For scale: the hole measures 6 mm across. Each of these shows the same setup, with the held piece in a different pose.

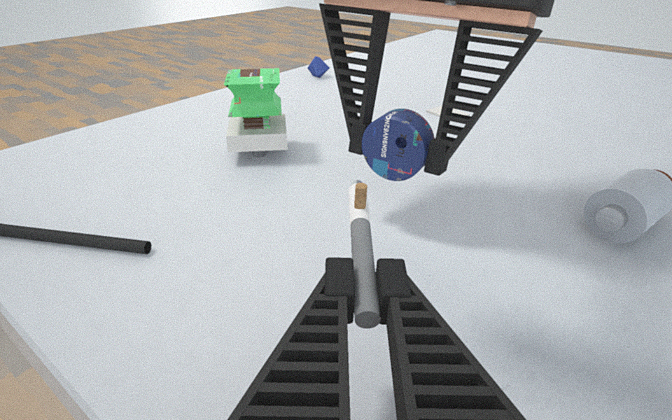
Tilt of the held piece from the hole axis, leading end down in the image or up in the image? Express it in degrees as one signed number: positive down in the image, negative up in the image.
-5
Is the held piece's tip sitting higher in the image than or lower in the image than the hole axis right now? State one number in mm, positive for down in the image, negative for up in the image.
3.1
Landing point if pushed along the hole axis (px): (400, 149)

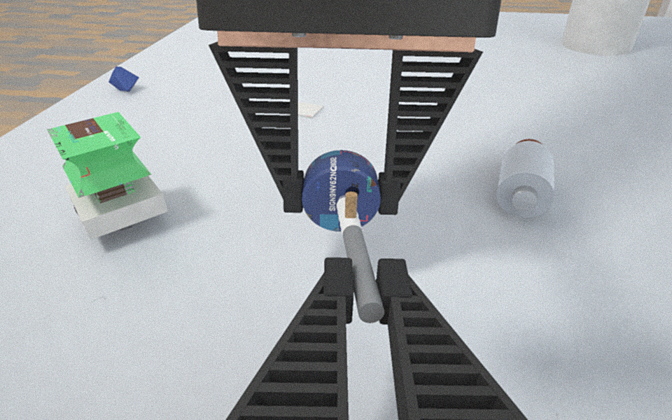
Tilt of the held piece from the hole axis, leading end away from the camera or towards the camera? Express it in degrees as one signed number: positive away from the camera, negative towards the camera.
8
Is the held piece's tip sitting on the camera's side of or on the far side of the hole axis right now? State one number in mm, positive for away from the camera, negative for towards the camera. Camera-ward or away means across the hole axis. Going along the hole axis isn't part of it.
1.7
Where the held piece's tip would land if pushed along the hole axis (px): (344, 196)

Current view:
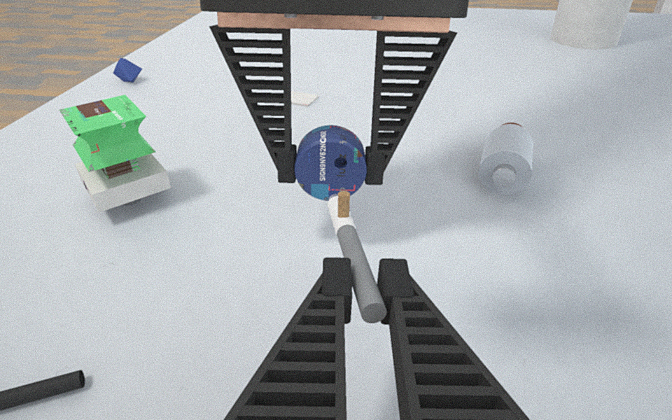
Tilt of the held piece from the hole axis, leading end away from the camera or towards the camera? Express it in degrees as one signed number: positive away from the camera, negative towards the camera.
7
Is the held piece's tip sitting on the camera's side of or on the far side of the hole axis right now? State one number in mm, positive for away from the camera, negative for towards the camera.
2.6
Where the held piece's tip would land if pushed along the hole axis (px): (335, 168)

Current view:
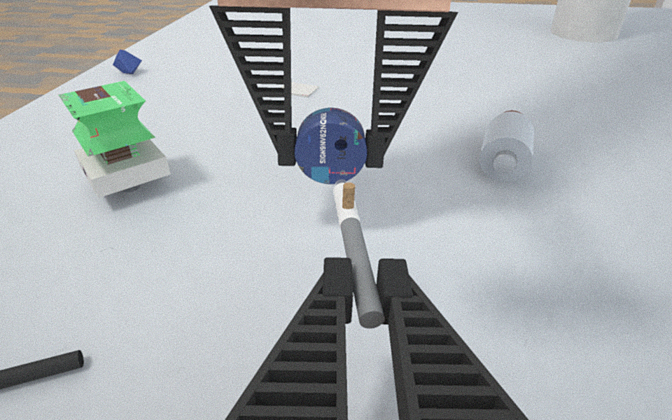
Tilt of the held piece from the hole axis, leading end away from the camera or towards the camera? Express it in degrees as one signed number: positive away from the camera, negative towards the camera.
-1
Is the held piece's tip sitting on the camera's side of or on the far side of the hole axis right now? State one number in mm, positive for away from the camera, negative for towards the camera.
3.0
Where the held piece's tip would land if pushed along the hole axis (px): (340, 151)

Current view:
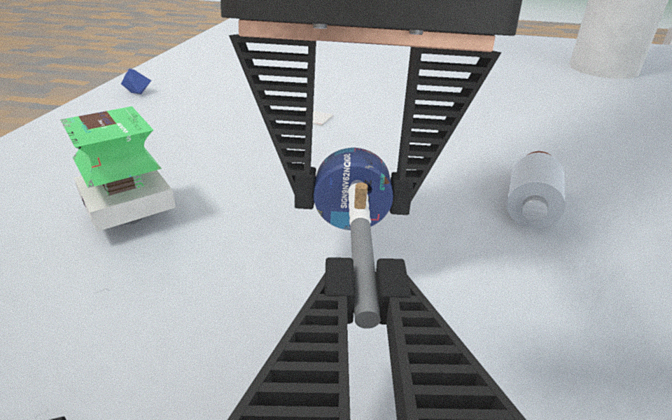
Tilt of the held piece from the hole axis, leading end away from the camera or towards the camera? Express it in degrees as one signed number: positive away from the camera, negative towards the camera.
-2
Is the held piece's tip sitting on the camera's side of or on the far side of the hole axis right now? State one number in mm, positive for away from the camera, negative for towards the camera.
-3.8
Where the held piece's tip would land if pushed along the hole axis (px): (357, 182)

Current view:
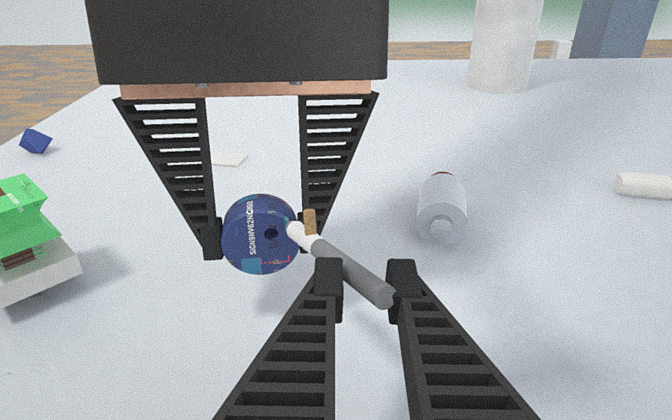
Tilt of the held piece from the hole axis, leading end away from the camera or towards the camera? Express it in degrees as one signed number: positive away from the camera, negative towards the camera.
12
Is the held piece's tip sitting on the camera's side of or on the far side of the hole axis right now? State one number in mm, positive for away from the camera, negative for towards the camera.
-5.1
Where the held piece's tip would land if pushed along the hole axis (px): (290, 222)

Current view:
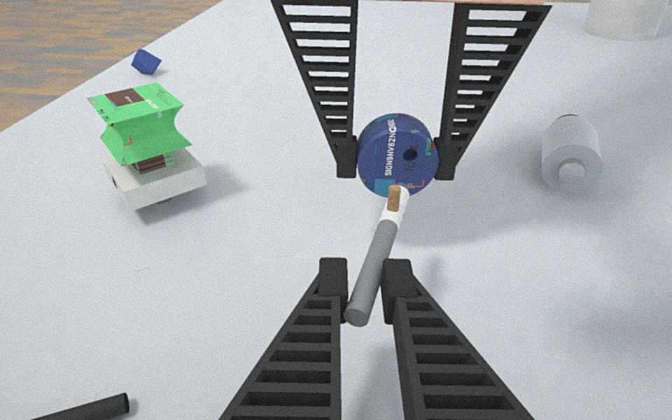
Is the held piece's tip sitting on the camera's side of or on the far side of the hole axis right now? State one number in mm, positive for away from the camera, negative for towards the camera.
8.6
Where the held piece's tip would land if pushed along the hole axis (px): (399, 177)
